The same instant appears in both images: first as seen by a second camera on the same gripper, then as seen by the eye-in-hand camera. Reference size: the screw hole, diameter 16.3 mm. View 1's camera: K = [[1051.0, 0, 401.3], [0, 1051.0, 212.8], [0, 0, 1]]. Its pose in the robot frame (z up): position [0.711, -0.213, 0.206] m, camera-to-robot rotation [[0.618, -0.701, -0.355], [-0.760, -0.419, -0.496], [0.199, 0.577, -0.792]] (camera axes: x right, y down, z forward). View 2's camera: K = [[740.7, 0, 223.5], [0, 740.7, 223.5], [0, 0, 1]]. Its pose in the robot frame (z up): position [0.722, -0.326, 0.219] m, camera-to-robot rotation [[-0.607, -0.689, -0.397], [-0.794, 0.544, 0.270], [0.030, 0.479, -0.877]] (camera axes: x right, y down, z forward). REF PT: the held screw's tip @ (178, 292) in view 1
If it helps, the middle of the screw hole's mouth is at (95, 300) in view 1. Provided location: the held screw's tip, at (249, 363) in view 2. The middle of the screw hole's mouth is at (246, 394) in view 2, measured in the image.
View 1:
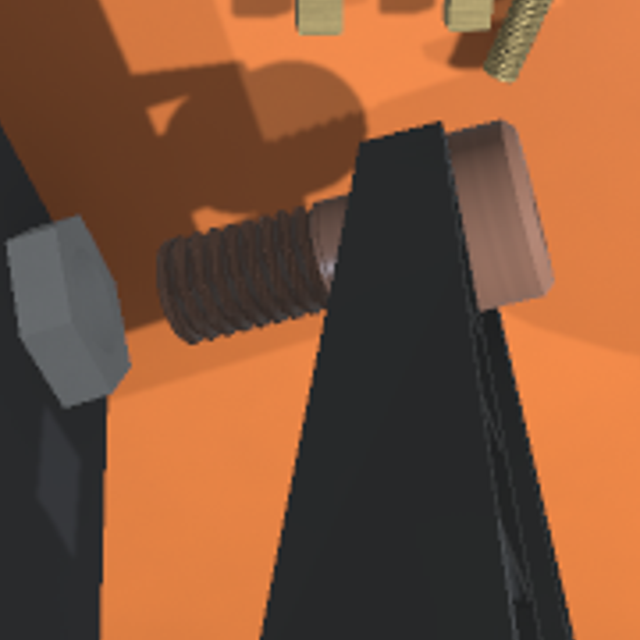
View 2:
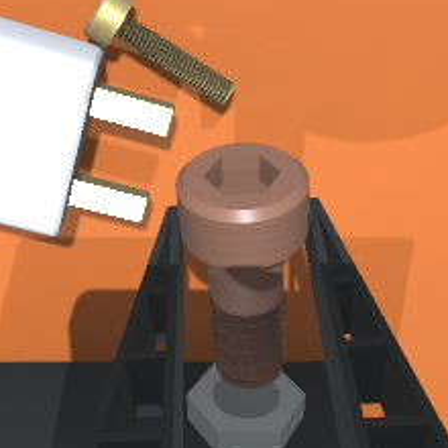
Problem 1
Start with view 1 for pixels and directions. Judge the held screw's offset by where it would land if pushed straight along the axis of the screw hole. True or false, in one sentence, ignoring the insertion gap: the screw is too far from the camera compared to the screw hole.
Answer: False, it is not too far from the camera.
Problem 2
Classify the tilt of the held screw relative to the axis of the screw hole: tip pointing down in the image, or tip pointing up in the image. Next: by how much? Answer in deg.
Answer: up, 3 degrees
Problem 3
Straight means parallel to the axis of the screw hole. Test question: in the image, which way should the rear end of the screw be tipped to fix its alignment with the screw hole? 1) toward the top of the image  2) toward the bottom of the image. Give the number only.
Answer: 1
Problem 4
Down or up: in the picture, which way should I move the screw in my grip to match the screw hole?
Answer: up
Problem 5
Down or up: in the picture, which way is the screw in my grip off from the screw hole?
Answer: down
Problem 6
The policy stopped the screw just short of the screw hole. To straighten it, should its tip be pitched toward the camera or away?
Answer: Its tip should be pitched toward the camera.
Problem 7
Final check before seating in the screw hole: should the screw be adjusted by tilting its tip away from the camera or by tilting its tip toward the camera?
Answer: It should be adjusted by tilting its tip 10° toward the camera.
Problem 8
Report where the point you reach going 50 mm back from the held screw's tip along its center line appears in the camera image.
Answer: (518, 208)
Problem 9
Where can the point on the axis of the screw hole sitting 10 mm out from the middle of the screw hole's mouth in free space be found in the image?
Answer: (161, 280)
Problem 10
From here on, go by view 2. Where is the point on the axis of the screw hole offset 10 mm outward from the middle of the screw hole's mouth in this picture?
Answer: (247, 361)
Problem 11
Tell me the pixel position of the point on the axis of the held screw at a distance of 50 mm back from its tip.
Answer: (242, 184)
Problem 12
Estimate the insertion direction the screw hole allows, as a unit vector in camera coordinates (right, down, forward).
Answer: [-0.02, 0.88, 0.48]
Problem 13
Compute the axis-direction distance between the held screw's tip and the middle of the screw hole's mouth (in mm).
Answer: 12.3 mm
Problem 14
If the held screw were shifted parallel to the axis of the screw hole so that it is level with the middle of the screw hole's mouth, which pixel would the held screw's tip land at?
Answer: (247, 404)
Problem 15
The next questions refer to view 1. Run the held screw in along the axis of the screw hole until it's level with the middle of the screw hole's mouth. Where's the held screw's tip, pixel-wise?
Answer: (95, 317)
